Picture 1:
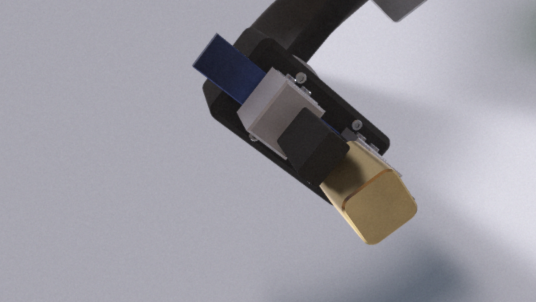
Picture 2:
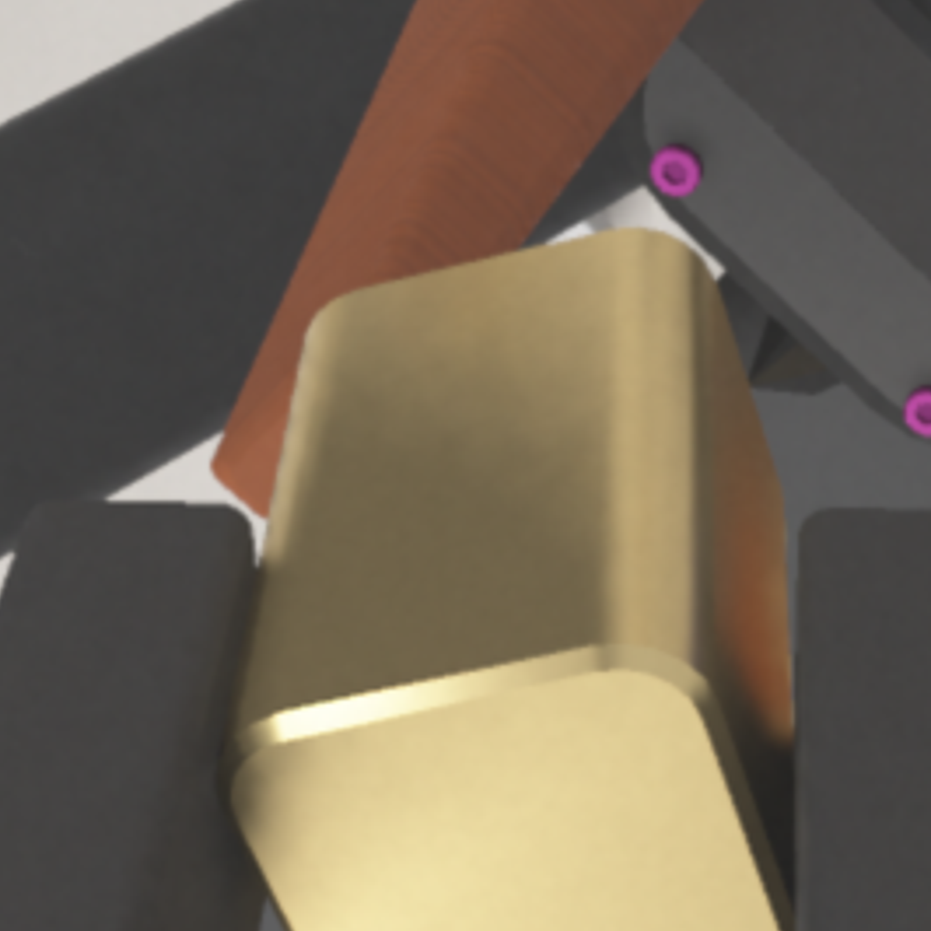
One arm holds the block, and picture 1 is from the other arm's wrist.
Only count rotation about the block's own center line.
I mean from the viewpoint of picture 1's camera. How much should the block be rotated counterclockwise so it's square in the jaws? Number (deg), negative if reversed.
+15
